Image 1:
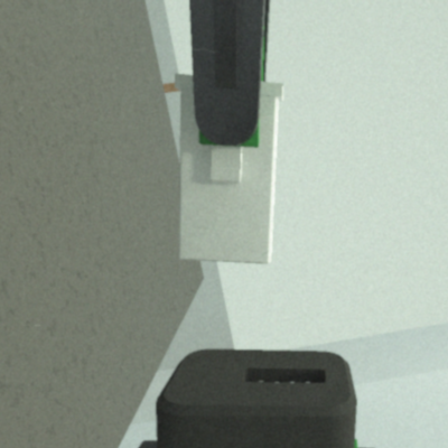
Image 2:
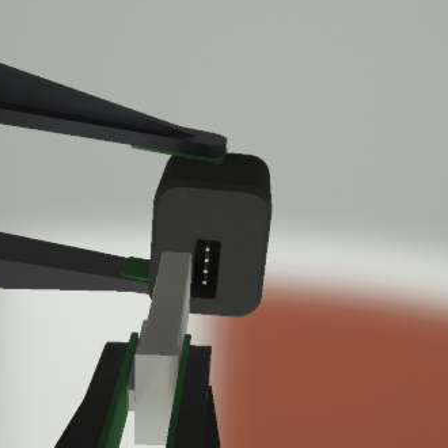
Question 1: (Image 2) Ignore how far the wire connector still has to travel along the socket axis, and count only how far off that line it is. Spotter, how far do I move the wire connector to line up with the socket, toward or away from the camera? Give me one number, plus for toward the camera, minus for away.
-10 mm
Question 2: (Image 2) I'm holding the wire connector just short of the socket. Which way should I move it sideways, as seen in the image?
Right.
